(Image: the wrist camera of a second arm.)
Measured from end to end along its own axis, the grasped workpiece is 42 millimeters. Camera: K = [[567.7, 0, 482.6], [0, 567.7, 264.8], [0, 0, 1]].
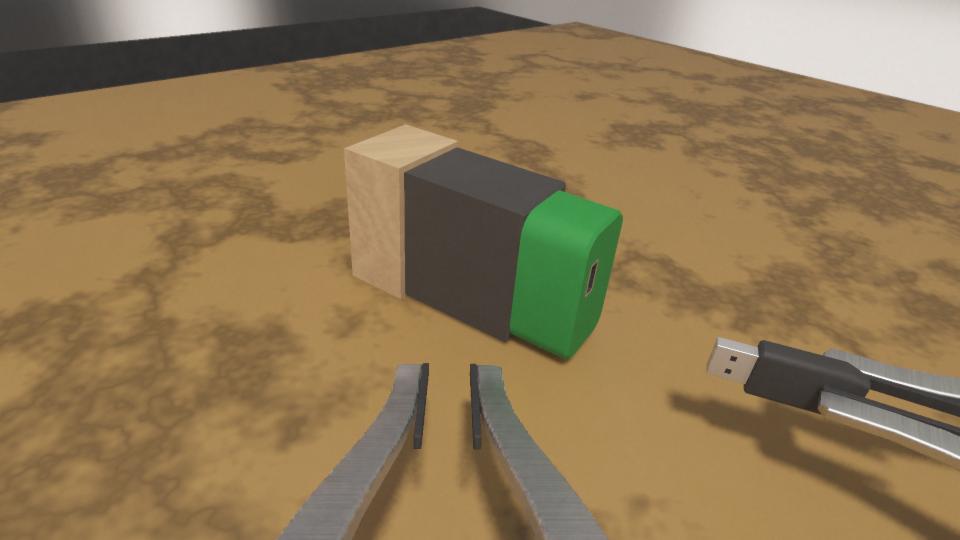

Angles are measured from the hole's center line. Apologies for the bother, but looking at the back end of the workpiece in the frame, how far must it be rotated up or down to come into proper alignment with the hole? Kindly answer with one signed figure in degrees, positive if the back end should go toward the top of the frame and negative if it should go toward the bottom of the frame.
-8°
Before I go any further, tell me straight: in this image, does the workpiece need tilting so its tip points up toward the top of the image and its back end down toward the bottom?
Yes
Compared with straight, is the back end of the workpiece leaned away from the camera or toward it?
Away from the camera
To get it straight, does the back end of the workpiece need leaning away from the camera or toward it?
Toward the camera
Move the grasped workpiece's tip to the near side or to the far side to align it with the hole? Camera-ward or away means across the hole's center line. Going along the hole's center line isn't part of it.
Far side
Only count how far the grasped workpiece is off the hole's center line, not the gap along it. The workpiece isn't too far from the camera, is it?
No, it isn't.
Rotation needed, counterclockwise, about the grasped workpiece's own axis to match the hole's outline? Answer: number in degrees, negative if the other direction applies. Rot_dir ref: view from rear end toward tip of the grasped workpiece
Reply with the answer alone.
-1
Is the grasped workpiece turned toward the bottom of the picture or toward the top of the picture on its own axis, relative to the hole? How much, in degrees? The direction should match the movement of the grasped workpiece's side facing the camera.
Down, 1°
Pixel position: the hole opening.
(591, 278)
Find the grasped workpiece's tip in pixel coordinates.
(711, 355)
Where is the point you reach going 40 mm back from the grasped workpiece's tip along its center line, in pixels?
(852, 393)
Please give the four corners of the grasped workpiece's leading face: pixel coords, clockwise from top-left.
(717, 336), (717, 345), (705, 373), (706, 364)
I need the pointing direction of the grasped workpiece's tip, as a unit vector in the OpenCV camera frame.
[-0.94, -0.25, 0.24]
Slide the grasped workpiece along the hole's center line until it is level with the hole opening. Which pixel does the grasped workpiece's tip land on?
(574, 297)
